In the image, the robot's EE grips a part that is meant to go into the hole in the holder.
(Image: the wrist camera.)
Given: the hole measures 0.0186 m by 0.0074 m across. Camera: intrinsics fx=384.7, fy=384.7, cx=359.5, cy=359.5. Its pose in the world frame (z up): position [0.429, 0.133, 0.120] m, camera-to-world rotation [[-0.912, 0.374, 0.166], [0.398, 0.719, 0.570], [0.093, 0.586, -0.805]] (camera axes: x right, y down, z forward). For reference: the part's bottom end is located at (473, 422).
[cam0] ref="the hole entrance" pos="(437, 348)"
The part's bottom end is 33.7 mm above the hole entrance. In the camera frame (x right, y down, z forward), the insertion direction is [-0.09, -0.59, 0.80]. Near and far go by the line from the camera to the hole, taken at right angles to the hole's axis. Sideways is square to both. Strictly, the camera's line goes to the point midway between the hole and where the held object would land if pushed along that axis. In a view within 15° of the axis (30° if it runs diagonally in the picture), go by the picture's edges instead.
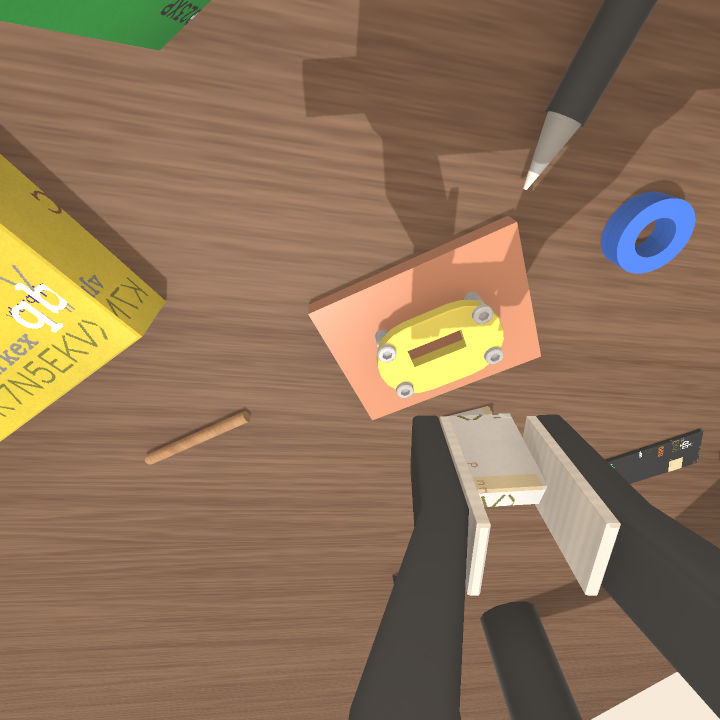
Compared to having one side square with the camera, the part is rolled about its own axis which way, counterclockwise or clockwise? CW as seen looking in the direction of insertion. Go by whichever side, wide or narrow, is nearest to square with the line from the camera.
clockwise

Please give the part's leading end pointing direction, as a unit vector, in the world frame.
[-0.03, 0.00, -1.00]

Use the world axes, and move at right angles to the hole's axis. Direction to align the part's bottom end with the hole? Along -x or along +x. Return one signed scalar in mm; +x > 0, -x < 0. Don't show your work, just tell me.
0.8

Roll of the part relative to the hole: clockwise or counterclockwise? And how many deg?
clockwise, 23.4°

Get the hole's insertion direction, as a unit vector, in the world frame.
[0.00, 0.00, -1.00]

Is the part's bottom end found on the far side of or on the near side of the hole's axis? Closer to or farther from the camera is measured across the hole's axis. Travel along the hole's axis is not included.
far side

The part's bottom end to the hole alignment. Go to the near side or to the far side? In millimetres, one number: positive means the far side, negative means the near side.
-0.7
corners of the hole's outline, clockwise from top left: (407, 351), (461, 329), (466, 346), (414, 367)
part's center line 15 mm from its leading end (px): (492, 469)
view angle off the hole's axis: 38.1°
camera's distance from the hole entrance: 13.1 cm
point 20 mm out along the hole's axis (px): (454, 387)
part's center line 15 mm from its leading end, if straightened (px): (494, 468)
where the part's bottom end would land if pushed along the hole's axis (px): (439, 349)
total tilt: 1.8°
